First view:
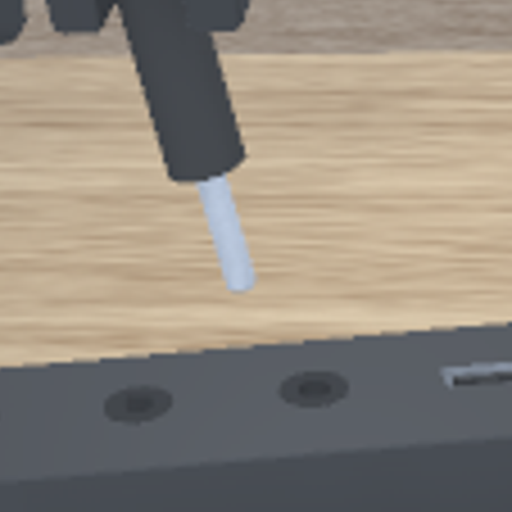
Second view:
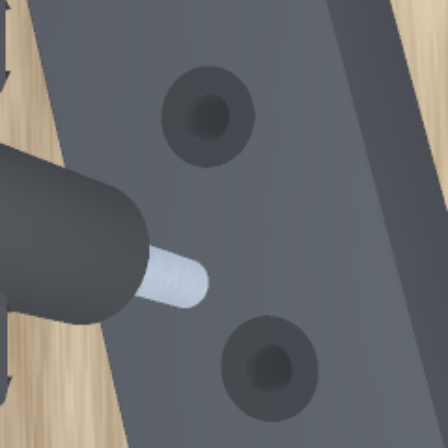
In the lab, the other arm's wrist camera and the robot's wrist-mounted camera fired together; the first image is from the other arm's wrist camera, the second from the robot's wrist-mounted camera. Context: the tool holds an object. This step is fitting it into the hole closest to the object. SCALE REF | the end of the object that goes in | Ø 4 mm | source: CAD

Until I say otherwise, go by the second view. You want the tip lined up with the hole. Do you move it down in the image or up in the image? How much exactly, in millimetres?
Down, 8.3 mm
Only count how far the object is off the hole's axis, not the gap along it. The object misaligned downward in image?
No
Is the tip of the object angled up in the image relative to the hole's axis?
No
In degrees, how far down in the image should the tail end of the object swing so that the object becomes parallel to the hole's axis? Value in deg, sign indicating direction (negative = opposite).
10
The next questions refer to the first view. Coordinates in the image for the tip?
x=242, y=287
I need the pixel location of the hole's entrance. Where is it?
x=313, y=389
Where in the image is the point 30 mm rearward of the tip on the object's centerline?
x=182, y=80
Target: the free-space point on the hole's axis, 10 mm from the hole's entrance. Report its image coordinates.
x=308, y=323
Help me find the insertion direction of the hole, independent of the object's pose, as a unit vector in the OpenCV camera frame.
[0.09, 0.92, 0.38]
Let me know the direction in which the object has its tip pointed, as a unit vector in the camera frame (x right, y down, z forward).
[0.26, 0.90, 0.34]
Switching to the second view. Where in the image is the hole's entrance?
x=269, y=368
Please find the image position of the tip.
x=189, y=284
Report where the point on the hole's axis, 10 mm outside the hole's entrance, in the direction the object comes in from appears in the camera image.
x=225, y=379
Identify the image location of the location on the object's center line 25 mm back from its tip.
x=36, y=238
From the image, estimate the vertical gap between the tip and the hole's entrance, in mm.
15.5 mm
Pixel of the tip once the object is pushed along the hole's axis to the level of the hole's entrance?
x=260, y=276
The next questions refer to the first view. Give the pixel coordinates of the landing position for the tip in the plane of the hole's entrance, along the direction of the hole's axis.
x=252, y=389
